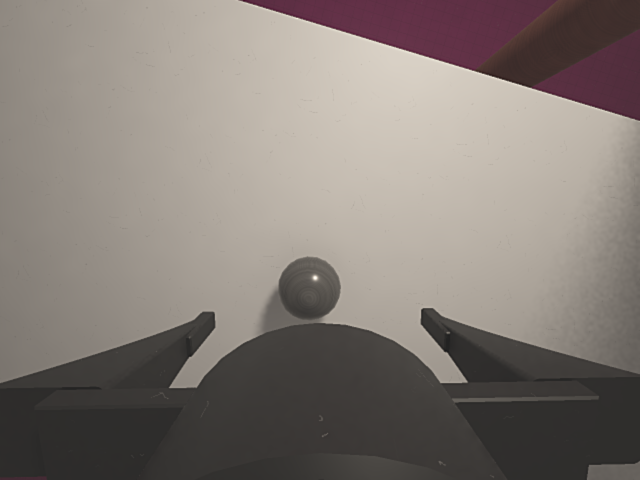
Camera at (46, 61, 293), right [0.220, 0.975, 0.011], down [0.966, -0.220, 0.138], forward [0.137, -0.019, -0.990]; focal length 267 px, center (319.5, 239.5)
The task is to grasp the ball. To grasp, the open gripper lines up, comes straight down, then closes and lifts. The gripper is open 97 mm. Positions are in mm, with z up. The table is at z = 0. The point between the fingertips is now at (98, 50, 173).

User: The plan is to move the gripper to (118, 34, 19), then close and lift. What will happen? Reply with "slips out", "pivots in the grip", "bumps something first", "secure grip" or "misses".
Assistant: secure grip

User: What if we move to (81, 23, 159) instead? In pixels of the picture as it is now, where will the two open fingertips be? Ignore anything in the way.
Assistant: (166, 287) and (352, 284)

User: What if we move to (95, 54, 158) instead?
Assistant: (231, 299) and (415, 296)

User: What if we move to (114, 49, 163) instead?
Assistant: (229, 338) and (416, 335)

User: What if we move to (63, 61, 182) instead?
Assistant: (209, 244) and (438, 241)
